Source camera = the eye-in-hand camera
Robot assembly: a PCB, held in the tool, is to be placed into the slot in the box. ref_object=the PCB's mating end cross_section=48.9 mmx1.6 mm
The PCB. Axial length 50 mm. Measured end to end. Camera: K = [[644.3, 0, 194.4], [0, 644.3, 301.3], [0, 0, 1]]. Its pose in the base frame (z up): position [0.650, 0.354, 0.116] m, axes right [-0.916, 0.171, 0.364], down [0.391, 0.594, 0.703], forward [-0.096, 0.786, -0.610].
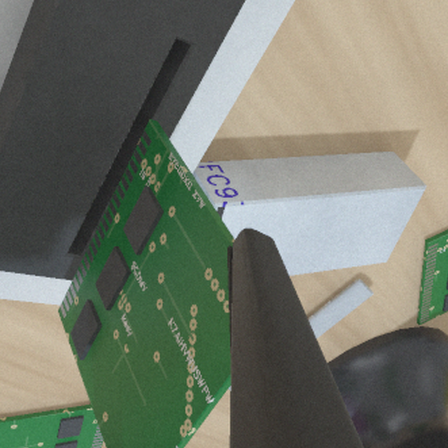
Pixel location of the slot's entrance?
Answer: x=124, y=160
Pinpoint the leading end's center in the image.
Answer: x=102, y=224
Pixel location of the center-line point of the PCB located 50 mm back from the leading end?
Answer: x=197, y=426
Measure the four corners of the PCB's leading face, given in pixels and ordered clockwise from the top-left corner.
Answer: x=148, y=120, x=155, y=122, x=65, y=309, x=58, y=308
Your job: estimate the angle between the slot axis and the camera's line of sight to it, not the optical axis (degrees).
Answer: 39°
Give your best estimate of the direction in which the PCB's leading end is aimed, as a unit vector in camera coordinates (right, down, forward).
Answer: [-0.38, -0.70, 0.61]
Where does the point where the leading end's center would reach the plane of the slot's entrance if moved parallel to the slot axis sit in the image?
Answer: x=95, y=209
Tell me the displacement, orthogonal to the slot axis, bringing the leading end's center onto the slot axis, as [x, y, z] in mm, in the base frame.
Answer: [-8.8, -8.8, 0.0]
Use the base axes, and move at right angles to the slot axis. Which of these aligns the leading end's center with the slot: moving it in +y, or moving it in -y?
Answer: -y
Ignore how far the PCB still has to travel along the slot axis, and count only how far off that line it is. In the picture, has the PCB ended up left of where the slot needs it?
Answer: Yes
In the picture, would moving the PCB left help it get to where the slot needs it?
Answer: No
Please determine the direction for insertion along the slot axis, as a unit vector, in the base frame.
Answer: [0.00, 0.00, -1.00]
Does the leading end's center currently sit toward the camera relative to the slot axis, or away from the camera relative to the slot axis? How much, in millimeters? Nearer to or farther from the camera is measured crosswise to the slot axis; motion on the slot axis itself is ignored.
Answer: away, 8.2 mm
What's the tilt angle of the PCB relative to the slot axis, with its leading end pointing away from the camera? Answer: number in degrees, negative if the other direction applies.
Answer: 0
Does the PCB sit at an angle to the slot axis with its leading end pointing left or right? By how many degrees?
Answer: left, 1°
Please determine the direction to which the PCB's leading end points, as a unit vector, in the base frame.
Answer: [0.02, 0.00, -1.00]
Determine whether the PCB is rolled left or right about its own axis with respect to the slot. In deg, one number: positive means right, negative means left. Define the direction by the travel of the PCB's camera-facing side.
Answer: -2
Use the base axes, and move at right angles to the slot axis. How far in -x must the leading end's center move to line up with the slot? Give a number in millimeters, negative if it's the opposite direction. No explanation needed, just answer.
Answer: 8.8
